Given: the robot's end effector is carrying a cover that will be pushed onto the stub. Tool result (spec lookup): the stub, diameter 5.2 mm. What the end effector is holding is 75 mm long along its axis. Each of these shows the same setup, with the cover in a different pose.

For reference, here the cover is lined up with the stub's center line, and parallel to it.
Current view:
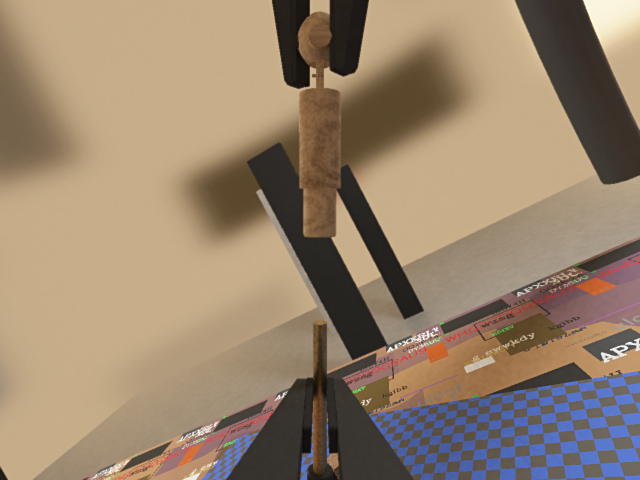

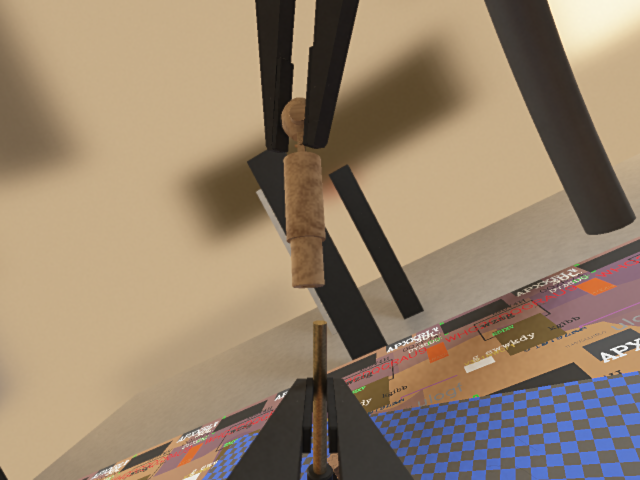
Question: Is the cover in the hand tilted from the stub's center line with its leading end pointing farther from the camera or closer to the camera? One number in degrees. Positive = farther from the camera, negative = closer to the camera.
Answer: -18.5

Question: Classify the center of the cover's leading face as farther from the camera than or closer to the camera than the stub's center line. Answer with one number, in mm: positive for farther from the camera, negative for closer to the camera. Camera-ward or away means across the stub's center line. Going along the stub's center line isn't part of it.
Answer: -1.1

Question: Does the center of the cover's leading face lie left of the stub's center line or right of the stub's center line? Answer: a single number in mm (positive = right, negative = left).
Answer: -4.2

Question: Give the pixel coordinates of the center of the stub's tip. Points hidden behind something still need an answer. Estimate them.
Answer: [319, 322]

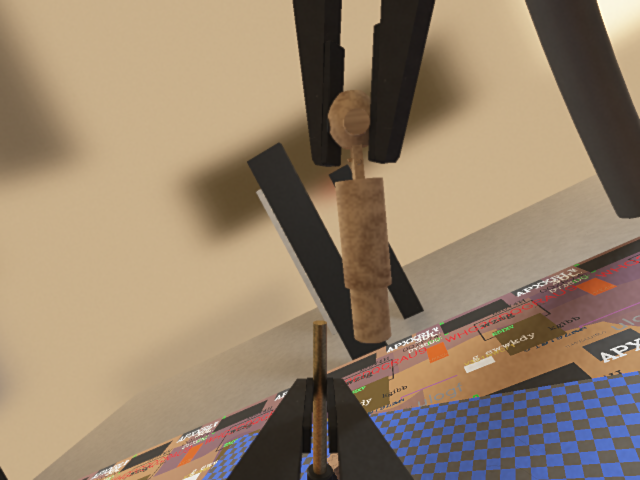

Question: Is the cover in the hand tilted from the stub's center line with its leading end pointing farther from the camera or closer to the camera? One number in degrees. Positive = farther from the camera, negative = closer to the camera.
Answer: 1.2

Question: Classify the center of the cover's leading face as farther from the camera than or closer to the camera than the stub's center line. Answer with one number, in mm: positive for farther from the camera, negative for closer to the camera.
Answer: -16.8

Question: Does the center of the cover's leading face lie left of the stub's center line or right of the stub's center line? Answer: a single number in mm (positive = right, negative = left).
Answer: 17.9

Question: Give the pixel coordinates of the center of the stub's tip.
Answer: [319, 322]

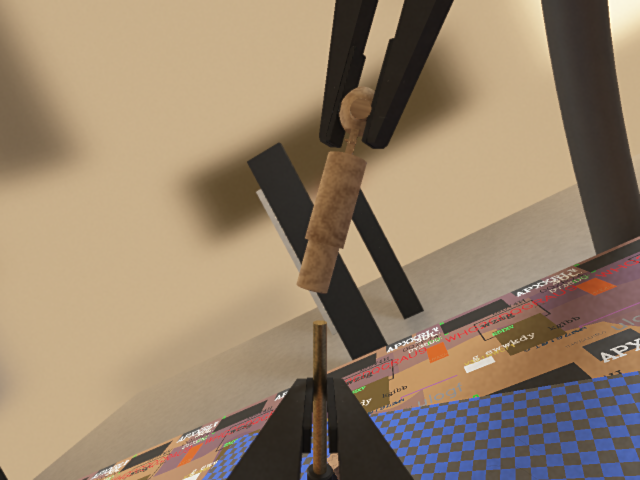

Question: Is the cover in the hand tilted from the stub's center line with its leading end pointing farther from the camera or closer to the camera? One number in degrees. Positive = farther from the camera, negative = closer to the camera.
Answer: -5.4

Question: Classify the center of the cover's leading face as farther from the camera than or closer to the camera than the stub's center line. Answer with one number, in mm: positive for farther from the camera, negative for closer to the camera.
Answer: 0.1

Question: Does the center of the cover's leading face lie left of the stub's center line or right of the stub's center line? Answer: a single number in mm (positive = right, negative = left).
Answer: -3.1

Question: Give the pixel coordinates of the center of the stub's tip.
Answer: [319, 322]

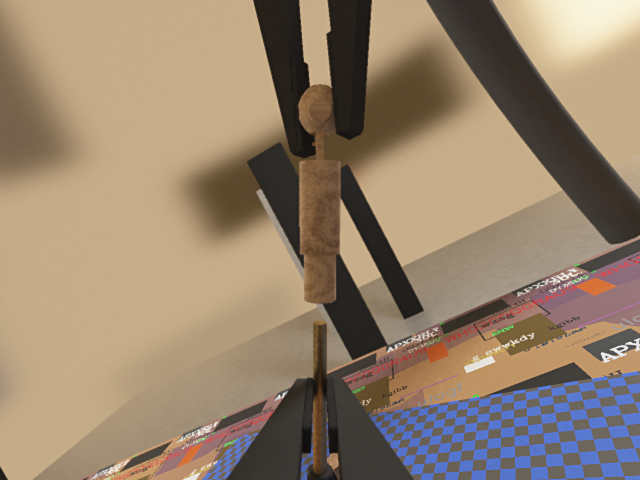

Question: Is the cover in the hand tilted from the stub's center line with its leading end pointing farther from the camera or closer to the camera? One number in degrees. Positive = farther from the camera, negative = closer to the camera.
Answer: 0.1

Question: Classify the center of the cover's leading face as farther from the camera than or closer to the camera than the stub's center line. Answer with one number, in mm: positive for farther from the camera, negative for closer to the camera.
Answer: 0.0

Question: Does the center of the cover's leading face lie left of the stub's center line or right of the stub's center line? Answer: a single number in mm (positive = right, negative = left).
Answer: 0.0

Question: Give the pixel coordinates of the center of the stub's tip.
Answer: [319, 322]

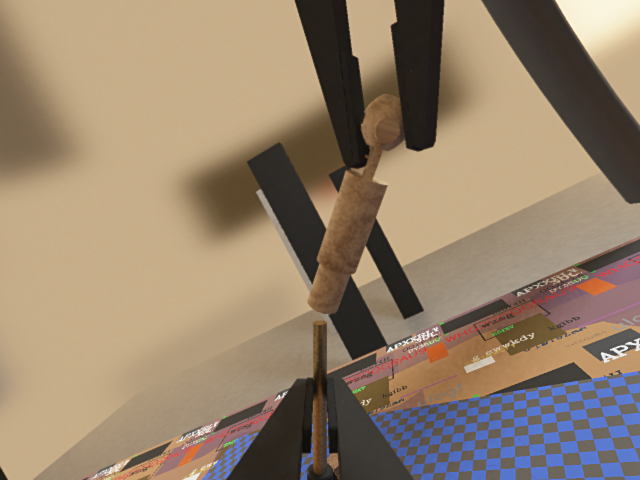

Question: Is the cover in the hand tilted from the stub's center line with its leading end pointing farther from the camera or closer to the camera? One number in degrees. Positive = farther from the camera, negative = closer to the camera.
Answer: 13.4

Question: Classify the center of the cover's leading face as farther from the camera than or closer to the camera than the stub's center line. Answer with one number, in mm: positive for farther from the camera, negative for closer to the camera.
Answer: 1.0

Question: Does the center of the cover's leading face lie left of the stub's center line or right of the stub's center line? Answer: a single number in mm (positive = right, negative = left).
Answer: 0.8

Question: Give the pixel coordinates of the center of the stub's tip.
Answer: [319, 322]

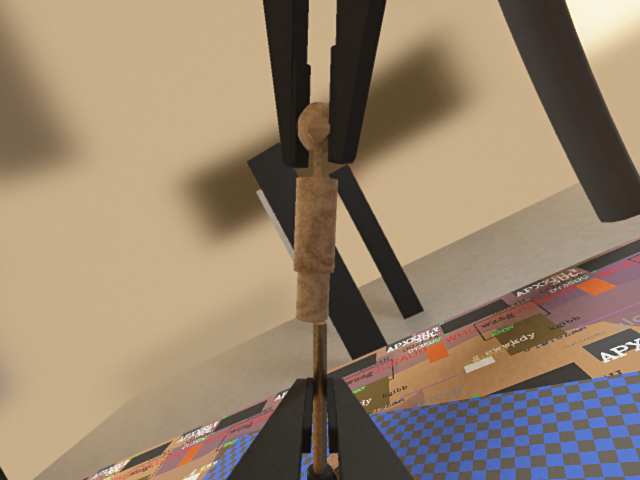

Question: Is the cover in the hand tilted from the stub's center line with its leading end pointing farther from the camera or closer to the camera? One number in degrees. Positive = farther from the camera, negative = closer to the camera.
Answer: -1.4

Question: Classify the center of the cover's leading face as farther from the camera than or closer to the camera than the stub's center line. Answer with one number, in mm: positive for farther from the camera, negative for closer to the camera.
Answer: -2.6

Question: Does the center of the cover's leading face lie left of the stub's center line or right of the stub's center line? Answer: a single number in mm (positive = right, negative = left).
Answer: -2.9

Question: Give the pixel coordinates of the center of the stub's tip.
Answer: [319, 322]
